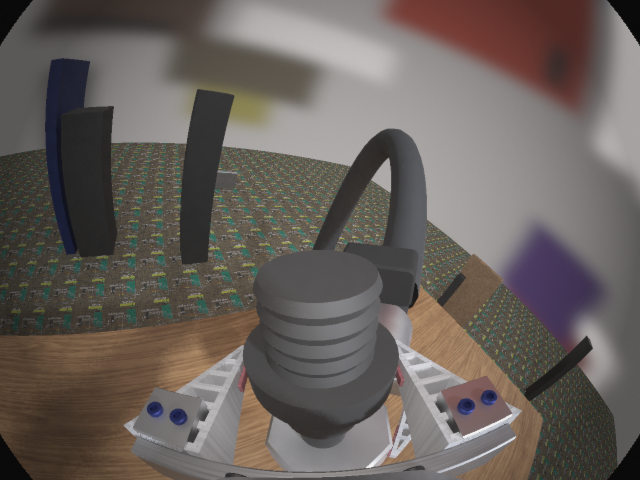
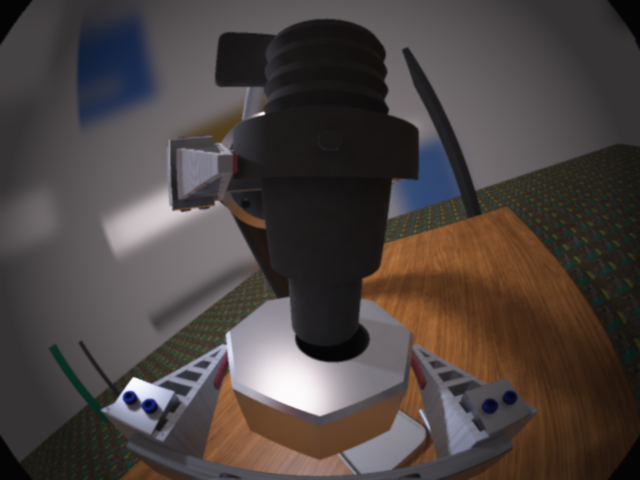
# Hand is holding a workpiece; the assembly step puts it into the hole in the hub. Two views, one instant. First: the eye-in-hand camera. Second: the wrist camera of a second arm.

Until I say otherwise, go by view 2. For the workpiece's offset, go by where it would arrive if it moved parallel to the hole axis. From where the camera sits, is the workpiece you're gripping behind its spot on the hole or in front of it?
Behind
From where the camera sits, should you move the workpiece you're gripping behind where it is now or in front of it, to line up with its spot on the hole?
In front
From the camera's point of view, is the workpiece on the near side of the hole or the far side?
The far side.
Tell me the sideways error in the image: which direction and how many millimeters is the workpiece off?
Left, 2.8 mm
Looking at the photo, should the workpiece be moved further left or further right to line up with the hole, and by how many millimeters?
Further right, 2.8 mm
